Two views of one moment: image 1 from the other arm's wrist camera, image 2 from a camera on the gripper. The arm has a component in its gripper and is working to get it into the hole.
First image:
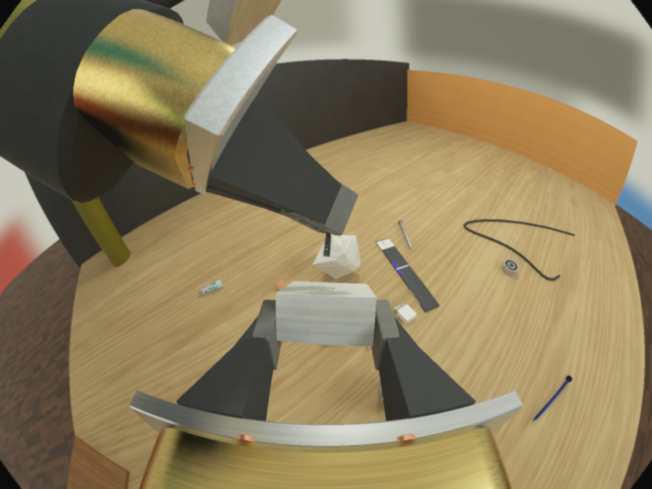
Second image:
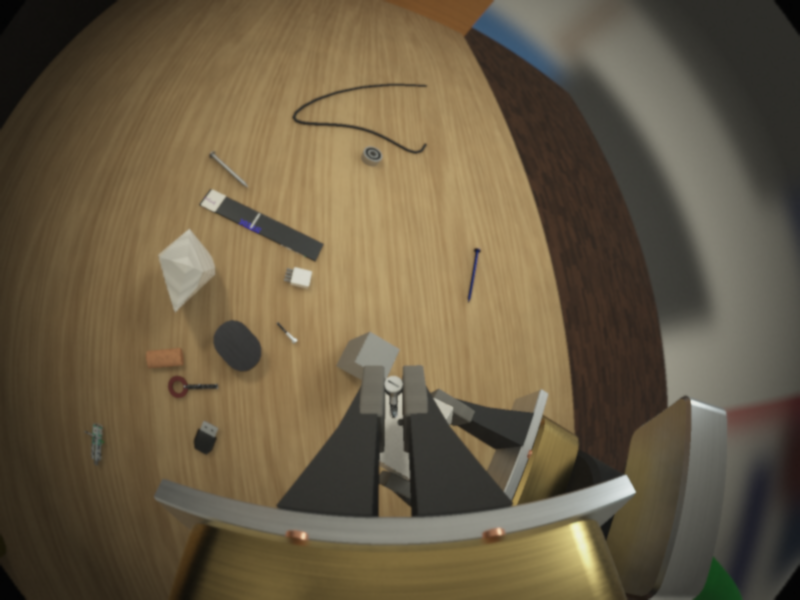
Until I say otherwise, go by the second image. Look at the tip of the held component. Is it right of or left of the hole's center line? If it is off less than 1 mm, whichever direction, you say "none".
Left
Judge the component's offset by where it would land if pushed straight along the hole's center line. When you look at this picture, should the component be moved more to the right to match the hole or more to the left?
right
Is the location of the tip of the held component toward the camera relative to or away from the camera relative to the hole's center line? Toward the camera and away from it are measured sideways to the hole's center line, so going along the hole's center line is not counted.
Toward
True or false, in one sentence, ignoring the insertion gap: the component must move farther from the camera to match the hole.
True, it must move farther from the camera.
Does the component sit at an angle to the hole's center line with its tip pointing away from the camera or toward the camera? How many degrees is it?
Away, 2 deg
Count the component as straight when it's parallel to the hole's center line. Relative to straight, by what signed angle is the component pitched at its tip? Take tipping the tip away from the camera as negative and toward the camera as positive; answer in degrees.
-2°
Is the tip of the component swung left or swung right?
It's swung left.
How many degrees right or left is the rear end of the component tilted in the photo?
7° right.
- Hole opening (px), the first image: [331, 288]
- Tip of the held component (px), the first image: [326, 256]
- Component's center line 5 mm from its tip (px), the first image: [327, 243]
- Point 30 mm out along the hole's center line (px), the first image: [333, 211]
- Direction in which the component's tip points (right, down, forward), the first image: [-0.09, 0.99, 0.09]
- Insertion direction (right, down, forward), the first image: [-0.03, 1.00, -0.02]
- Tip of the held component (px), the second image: [393, 414]
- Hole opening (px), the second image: [401, 422]
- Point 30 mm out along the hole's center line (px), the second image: [391, 388]
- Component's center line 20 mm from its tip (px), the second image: [393, 390]
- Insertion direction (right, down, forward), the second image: [0.11, 0.69, 0.71]
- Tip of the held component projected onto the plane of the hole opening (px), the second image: [397, 426]
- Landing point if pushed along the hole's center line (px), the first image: [325, 287]
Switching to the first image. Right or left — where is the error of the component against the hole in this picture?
Left
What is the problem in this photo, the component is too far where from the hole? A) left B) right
A
